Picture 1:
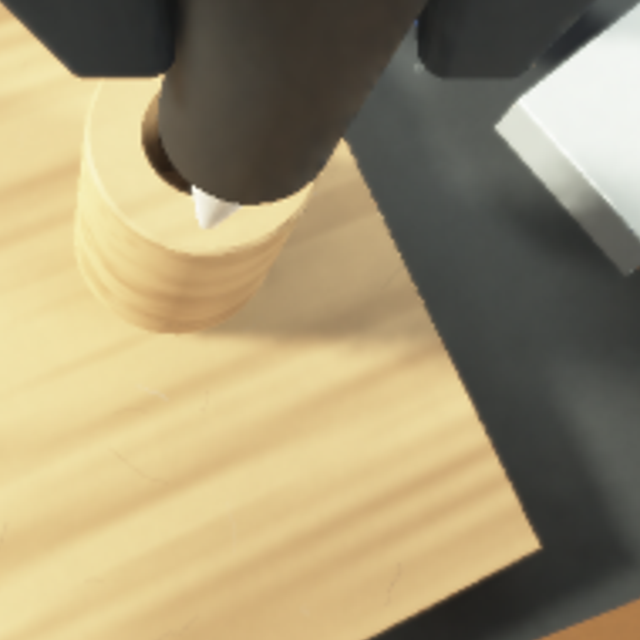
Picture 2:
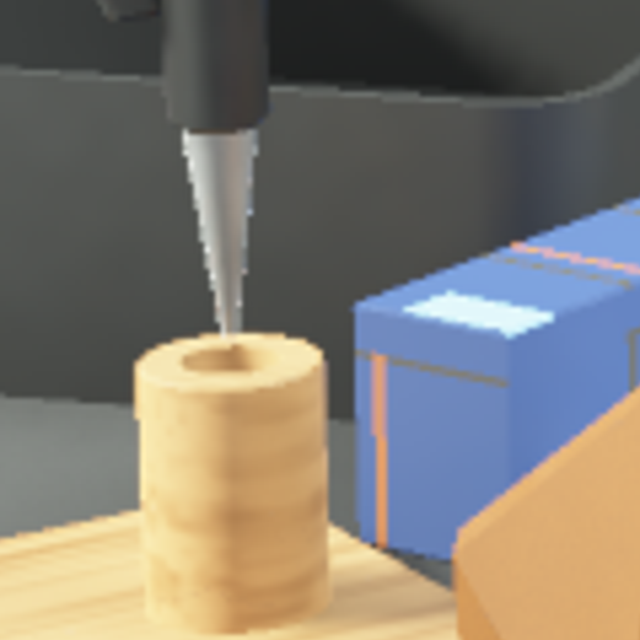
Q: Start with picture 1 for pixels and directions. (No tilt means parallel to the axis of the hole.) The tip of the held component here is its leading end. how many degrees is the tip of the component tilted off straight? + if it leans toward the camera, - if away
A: -4°

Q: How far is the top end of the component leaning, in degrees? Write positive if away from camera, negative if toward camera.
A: -4°

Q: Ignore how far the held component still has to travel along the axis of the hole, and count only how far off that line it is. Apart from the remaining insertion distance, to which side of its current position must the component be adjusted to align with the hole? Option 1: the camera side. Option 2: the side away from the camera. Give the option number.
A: 2

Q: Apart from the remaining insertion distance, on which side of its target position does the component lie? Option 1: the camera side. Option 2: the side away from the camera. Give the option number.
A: 1
